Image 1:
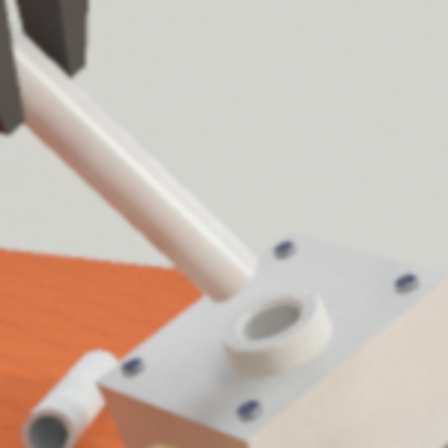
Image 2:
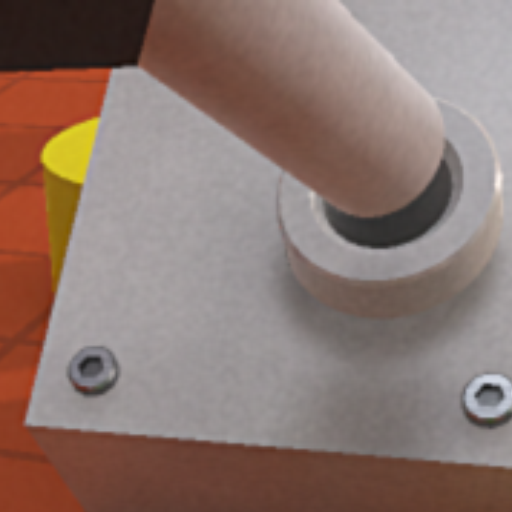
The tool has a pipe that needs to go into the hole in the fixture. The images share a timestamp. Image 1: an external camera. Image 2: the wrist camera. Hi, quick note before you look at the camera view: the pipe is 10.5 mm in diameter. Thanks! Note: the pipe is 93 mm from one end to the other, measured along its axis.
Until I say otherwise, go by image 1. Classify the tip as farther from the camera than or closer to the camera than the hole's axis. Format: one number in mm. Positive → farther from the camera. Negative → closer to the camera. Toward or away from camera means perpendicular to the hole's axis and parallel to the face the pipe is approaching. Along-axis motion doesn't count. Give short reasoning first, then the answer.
Image 1: tip at (234, 279), hole at (269, 318)
Image 2: tip at (377, 148), hole at (385, 186)
Let g be the gap along the axis, d the offset away from image 1's camera, and s the offset to the right in image 1
s ≈ -2.9 mm
In image 1 it looks 8.5 mm out along the axis: 0.88 g + 0.48 d = 8.5
In image 2 it looks -0.2 mm across the axis (right is positive): -0.69 d + 0.73 s = -0.2
Solving: g = 11.2 mm, d = -2.8 mm
Answer: -2.8
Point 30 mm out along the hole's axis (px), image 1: (207, 173)
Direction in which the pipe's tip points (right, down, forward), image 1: [0.65, 0.65, 0.39]
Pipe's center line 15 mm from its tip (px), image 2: (303, 84)
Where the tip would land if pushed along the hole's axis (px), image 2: (390, 228)
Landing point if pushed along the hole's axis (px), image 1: (257, 332)
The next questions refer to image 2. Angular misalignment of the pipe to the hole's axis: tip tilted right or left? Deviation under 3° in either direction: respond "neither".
Right
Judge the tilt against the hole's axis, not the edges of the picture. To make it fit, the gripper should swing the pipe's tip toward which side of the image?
Left
